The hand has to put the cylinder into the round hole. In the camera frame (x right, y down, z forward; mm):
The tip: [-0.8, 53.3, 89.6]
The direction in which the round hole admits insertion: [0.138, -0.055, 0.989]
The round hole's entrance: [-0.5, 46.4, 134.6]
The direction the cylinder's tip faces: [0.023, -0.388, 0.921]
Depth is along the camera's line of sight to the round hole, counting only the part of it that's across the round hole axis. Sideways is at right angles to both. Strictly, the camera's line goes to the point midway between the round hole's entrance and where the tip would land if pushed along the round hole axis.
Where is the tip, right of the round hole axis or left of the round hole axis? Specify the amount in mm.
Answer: right, 6.9 mm

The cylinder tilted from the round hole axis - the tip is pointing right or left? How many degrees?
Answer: left, 11°

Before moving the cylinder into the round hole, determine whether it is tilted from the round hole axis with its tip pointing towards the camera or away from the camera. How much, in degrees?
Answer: towards, 18°

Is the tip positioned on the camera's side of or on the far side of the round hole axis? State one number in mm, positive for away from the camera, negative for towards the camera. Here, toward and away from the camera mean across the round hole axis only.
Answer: 2.6
